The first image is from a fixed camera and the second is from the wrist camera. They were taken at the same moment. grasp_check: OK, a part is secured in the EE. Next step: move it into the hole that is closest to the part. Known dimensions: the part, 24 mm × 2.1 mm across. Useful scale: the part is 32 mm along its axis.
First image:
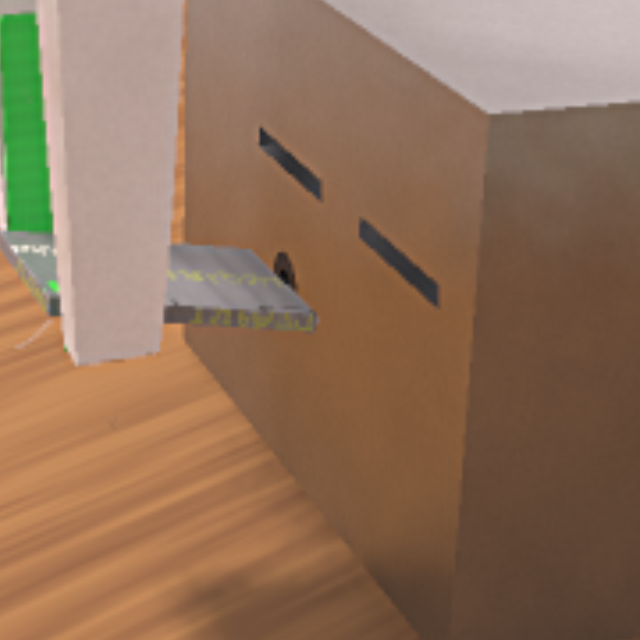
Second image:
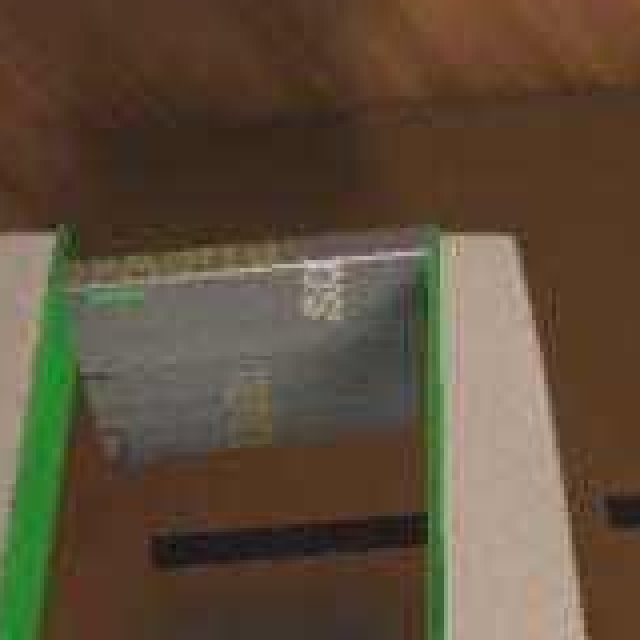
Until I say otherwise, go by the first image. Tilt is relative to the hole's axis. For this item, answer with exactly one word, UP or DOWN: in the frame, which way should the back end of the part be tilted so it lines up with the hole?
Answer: DOWN

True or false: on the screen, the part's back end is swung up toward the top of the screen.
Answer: True

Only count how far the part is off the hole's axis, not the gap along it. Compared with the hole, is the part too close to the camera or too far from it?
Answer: Too close

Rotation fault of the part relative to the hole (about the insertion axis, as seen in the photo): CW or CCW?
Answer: CCW

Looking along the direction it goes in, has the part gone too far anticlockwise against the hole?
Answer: Yes

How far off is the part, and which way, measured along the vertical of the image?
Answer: 1.9 mm toward the bottom

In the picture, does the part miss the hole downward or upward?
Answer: It misses downward in the picture.

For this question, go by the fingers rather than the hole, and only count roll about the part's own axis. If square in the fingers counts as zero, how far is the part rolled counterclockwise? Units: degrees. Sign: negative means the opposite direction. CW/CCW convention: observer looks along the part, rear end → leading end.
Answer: 7

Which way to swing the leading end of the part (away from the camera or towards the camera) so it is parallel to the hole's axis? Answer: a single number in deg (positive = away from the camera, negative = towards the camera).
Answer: -4

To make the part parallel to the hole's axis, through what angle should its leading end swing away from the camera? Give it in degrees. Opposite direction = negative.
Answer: -4
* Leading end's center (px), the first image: [282, 289]
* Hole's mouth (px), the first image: [397, 260]
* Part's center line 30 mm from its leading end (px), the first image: [38, 271]
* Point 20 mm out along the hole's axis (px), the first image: [242, 277]
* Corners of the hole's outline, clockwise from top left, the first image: [360, 215], [440, 286], [438, 309], [359, 237]
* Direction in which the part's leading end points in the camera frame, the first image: [0.93, 0.04, 0.37]
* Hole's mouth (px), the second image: [299, 540]
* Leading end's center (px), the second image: [260, 432]
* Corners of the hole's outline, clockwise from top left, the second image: [149, 536], [445, 510], [449, 543], [149, 570]
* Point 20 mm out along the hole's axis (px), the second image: [290, 413]
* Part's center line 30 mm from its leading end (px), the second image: [246, 269]
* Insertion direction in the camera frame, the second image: [-0.01, 0.70, 0.71]
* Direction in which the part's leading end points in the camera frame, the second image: [-0.03, 0.57, 0.82]
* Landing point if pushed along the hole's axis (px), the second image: [269, 531]
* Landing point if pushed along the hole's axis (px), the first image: [405, 275]
